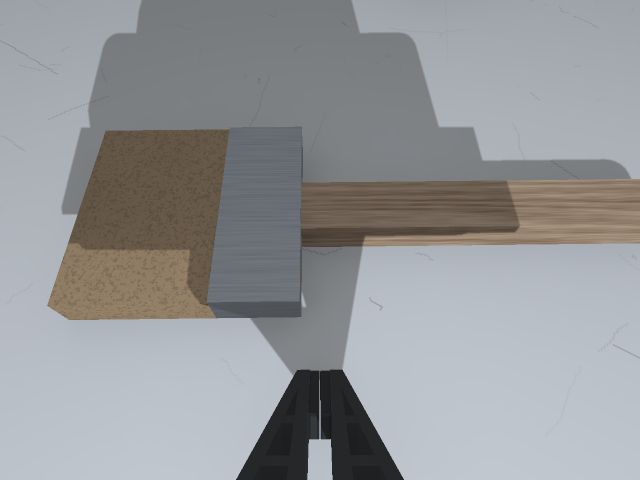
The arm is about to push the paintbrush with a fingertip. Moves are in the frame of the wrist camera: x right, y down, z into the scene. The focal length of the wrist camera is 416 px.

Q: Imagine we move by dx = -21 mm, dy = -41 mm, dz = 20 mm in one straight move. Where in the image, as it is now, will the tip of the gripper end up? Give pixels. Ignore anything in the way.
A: [253, 231]

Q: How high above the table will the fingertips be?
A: 8 mm

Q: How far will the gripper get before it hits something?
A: About 19 mm

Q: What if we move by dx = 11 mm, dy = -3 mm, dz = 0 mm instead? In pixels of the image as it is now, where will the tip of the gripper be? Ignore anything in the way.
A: [360, 369]

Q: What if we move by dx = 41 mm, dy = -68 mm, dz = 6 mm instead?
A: [460, 136]

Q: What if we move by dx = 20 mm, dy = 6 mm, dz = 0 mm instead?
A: [391, 402]

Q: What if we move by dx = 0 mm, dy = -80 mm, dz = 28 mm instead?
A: [319, 118]
